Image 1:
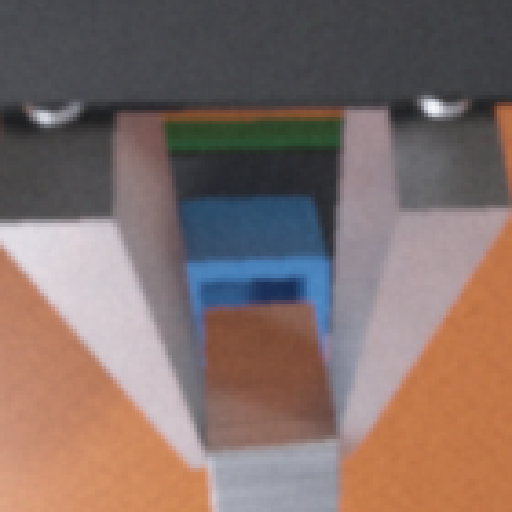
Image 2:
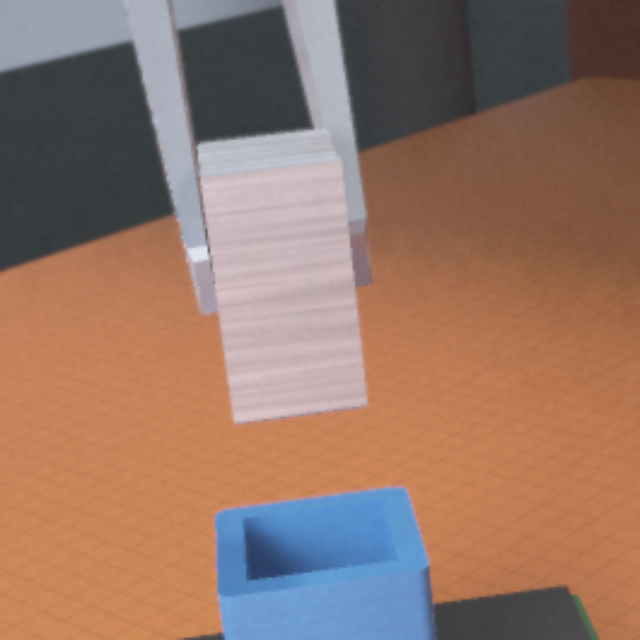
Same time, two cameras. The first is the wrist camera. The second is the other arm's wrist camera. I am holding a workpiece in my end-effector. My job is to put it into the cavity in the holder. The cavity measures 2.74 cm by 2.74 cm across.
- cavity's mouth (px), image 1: (255, 323)
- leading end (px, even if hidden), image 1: (259, 347)
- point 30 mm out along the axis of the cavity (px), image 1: (264, 395)
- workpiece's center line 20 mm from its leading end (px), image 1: (266, 403)
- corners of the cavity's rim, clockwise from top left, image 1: (198, 281), (308, 276), (307, 362), (205, 369)
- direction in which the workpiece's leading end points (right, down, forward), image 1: [-0.16, -0.61, 0.78]
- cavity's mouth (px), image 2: (317, 538)
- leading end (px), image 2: (296, 393)
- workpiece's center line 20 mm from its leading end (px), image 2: (284, 293)
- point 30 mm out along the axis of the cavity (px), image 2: (298, 389)
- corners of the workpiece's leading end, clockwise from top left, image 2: (233, 380), (350, 364), (364, 407), (238, 424)
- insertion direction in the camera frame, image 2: [0.10, 0.94, 0.34]
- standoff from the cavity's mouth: 25.5 mm
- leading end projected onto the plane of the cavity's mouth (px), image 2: (311, 515)
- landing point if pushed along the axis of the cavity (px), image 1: (252, 289)
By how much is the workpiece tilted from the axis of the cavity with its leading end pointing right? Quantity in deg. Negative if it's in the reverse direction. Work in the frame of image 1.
0
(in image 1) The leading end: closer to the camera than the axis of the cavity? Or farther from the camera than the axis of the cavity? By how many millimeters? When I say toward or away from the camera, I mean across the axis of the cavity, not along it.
10.6 mm closer
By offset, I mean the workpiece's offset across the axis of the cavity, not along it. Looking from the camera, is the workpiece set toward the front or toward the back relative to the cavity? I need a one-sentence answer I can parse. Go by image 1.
It is set toward the front.
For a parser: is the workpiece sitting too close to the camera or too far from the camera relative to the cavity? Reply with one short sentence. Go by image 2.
It is too far from the camera.
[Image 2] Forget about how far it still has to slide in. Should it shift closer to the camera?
Yes
